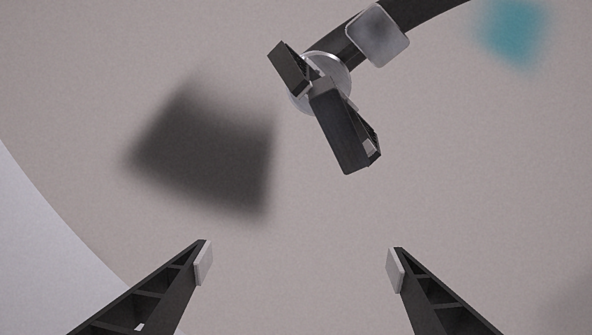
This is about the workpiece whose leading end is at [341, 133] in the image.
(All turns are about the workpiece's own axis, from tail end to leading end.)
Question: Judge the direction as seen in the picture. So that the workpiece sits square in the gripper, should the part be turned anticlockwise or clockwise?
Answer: anticlockwise
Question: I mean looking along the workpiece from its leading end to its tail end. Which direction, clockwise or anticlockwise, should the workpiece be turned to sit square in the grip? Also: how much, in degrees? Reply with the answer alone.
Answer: anticlockwise, 20 degrees
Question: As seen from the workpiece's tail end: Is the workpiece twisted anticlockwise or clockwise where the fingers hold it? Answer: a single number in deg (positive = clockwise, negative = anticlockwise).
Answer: -20
